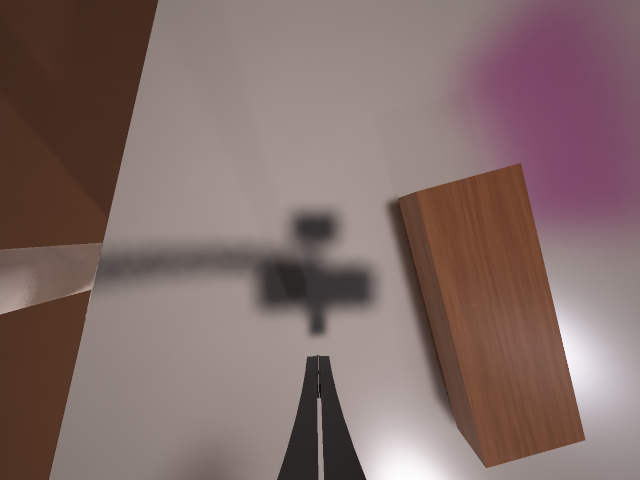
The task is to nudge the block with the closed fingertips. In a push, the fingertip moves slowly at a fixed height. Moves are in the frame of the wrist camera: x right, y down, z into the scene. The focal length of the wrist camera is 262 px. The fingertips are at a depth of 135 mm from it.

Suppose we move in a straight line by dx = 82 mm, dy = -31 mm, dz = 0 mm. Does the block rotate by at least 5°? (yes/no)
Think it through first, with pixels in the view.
The push goes from (318, 360) to (477, 299).
In the view, it goes mostly right.
The center of mass is at (485, 310). Projected to the push's height, it's at (492, 314).
The push's line passes above the center of mass.
Pushing right, above the center of mass, turns it clockwise.
Answer: yes
